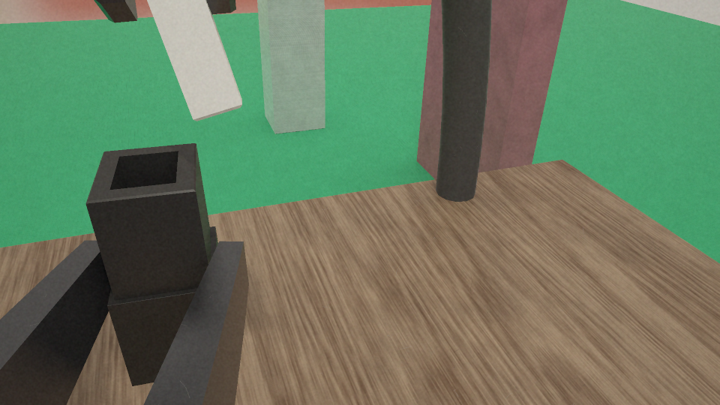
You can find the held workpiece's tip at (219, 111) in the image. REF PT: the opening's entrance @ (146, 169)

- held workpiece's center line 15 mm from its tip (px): (196, 46)
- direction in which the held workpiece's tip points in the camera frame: [0.27, 0.91, 0.31]
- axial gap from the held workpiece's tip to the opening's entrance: 13 mm
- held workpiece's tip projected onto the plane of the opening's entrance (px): (226, 160)

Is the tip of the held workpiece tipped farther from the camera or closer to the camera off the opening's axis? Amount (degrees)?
17° closer

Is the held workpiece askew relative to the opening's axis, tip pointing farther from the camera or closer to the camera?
closer

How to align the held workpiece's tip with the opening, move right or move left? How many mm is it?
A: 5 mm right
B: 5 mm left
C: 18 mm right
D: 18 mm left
D

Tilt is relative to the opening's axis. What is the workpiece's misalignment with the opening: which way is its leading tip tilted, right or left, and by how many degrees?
Right, 11 degrees

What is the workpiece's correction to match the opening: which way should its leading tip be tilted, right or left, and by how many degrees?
Left, 11 degrees

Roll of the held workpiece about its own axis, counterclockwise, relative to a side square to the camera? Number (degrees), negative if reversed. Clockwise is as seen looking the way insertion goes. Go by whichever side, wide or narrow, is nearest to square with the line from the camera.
-4
